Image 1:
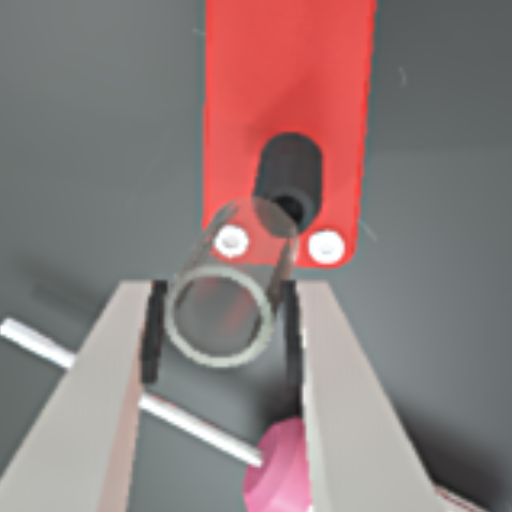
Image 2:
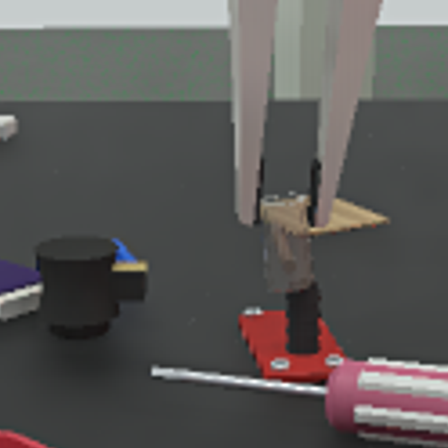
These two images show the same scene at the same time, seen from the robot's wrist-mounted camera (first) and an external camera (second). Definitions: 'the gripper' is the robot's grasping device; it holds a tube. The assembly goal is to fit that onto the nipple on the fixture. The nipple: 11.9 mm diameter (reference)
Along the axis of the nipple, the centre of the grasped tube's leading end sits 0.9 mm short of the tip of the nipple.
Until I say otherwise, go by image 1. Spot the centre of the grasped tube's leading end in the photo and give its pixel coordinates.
x=252, y=240
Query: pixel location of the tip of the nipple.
x=285, y=212
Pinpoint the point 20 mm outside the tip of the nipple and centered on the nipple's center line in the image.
x=278, y=268
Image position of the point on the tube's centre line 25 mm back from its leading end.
x=221, y=306
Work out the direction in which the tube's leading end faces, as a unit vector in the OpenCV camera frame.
[0.18, -0.32, 0.93]
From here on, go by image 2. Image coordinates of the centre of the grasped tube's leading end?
x=290, y=285
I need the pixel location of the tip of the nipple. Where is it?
x=303, y=283
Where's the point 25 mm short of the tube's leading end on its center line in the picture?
x=283, y=210
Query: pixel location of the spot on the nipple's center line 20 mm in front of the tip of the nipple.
x=303, y=223
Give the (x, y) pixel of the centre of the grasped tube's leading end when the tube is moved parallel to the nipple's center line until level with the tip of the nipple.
x=290, y=288
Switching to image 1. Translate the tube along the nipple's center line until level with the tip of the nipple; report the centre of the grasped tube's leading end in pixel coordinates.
x=253, y=237
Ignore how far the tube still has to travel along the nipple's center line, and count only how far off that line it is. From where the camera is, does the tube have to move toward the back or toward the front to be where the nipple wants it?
front
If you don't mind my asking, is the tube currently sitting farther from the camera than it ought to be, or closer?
farther
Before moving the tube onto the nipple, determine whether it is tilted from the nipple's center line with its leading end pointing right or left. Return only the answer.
right
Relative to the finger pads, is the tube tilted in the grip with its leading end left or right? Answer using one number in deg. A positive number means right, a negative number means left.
+10.4
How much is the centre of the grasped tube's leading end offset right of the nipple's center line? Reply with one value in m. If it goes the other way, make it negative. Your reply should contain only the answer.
-0.0045
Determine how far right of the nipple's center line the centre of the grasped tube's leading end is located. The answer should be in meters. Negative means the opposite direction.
-0.0045
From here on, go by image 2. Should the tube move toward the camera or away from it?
away
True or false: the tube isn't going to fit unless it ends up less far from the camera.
False
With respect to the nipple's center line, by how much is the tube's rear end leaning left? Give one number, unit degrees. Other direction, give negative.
+6.0
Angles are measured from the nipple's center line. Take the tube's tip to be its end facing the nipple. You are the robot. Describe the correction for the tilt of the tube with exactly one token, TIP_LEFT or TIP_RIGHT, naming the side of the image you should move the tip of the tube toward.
TIP_LEFT
